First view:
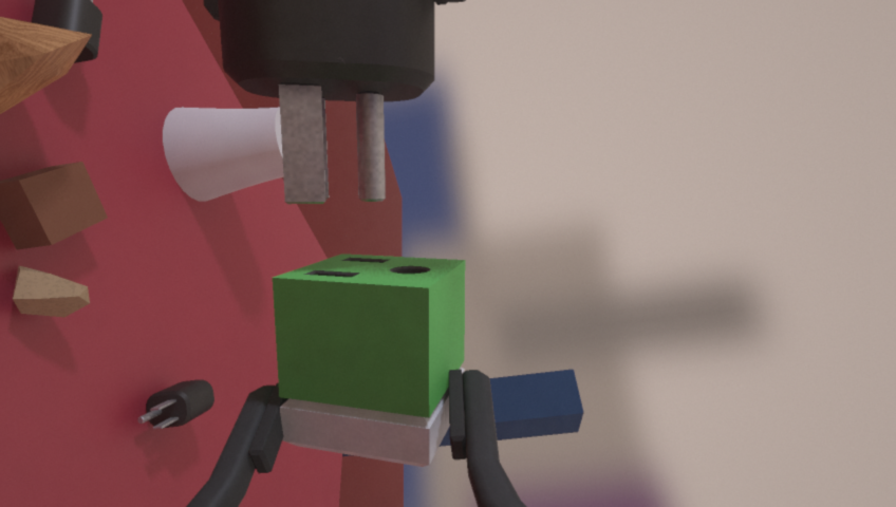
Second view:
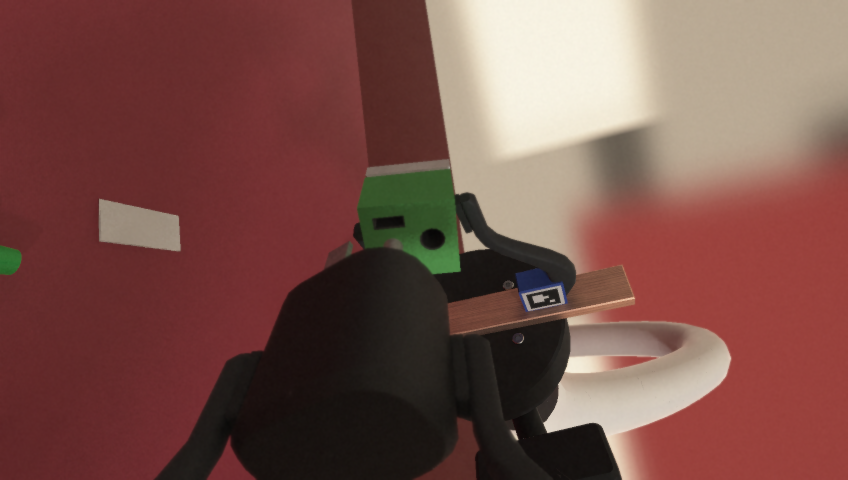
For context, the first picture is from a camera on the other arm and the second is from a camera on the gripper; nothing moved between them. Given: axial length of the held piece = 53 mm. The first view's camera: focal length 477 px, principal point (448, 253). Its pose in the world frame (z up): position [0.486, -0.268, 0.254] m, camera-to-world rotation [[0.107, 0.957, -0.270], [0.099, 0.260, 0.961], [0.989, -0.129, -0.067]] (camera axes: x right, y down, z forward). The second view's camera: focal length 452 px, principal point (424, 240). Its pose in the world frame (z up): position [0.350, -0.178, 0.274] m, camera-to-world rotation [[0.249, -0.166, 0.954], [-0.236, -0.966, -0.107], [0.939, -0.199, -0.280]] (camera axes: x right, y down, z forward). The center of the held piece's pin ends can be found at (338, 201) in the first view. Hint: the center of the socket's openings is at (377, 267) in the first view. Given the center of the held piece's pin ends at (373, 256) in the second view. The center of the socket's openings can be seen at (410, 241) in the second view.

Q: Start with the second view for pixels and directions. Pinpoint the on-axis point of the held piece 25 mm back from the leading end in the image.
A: (362, 326)
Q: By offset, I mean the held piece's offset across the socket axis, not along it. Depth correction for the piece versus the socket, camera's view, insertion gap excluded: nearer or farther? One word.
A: farther
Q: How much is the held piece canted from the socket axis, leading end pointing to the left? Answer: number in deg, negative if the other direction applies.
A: 0
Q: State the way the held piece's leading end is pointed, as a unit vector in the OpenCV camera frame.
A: [-0.01, -0.52, 0.85]
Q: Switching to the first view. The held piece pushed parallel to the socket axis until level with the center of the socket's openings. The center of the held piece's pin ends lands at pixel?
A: (340, 262)
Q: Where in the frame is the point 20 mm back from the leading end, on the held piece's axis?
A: (334, 84)
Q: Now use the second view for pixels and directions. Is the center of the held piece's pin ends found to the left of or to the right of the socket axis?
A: Left
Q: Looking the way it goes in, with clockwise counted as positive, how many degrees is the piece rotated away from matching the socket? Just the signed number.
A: -27
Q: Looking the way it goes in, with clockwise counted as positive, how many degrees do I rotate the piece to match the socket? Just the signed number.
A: +27
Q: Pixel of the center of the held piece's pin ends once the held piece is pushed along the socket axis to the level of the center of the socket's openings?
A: (377, 233)
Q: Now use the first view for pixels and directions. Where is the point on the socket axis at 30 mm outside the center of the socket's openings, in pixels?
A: (373, 84)
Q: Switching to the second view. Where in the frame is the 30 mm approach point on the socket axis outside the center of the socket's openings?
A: (408, 315)
